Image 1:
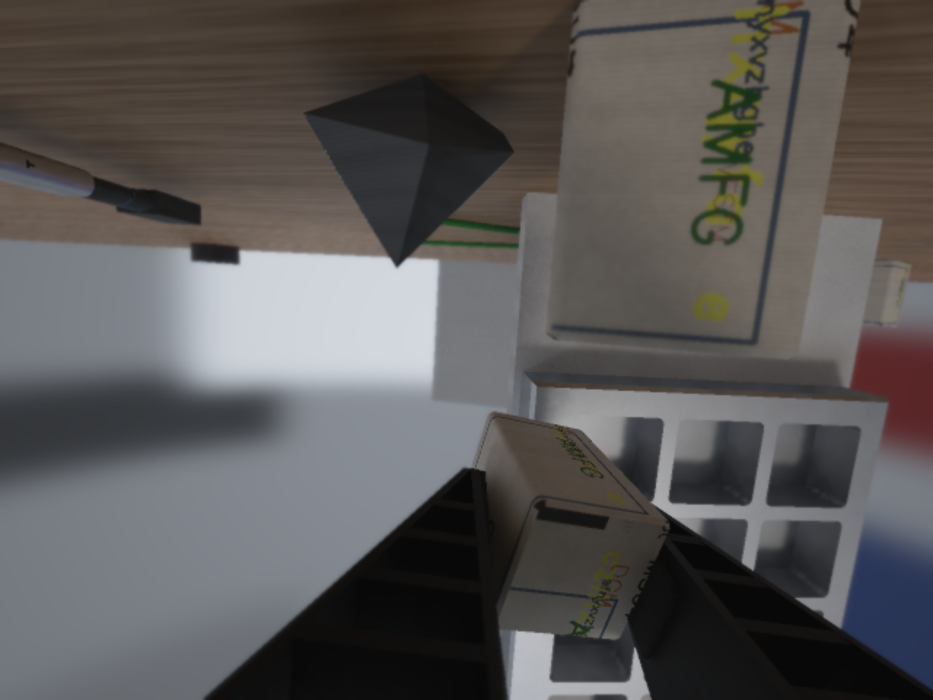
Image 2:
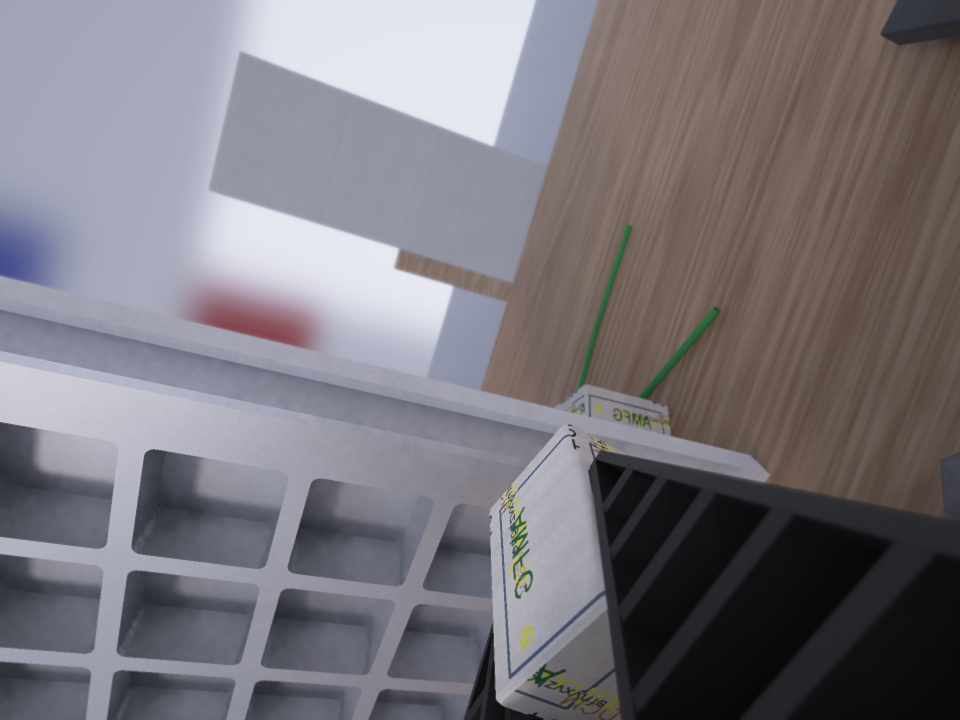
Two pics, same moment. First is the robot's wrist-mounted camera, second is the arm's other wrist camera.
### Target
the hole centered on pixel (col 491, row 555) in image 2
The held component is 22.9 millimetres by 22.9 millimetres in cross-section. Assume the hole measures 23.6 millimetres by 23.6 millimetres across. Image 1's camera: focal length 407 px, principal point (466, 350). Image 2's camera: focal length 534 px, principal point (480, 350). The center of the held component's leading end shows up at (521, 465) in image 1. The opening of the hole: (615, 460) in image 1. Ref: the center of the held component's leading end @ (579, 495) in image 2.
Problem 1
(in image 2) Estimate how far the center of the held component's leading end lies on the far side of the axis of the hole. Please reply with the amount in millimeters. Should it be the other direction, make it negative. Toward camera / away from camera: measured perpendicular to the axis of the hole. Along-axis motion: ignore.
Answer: -20.3

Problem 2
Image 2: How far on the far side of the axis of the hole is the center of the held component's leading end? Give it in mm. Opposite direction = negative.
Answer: -20.3

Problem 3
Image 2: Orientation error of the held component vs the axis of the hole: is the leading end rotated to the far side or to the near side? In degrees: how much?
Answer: Near side, 1°

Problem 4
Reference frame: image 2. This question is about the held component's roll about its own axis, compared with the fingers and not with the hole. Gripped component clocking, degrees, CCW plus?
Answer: -6°

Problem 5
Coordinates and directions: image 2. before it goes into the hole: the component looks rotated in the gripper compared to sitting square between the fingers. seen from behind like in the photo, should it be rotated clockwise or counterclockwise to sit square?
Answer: counterclockwise

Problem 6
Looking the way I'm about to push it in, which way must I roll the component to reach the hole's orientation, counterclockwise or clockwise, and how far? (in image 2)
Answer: Counterclockwise, 12°.

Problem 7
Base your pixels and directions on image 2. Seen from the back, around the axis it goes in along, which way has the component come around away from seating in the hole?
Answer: Clockwise

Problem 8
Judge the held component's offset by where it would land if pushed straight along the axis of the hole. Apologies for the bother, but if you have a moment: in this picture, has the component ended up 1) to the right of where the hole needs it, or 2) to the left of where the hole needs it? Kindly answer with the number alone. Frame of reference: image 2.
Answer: 1

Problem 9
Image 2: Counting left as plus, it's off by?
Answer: -19.2 mm

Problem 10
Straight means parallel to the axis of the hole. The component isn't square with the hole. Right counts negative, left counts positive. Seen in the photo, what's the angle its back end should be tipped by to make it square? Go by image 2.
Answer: -9°

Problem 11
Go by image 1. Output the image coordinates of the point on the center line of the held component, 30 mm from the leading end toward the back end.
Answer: (578, 569)

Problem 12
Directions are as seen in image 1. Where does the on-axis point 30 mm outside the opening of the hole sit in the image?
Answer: (682, 525)

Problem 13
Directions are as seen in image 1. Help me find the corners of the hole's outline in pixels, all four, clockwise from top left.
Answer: (575, 414), (664, 418), (653, 503), (567, 501)

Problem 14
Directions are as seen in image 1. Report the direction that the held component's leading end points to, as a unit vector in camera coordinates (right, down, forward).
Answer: [-0.16, -0.26, 0.95]

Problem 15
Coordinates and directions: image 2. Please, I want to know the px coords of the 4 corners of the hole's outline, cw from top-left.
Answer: (455, 501), (563, 520), (522, 602), (420, 589)

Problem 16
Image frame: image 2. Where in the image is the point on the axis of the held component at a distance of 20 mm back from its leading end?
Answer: (604, 599)

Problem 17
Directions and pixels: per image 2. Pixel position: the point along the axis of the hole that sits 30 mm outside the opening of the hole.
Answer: (524, 699)

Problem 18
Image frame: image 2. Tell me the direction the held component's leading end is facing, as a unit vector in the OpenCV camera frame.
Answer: [-0.01, -0.47, 0.88]

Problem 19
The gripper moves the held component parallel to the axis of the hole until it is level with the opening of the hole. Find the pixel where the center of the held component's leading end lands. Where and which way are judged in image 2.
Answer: (556, 450)

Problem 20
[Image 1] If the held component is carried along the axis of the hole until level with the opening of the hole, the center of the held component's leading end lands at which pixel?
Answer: (511, 443)

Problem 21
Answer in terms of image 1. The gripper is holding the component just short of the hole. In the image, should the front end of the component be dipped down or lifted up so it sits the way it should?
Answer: down

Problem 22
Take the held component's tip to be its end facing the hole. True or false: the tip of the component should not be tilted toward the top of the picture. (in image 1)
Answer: True
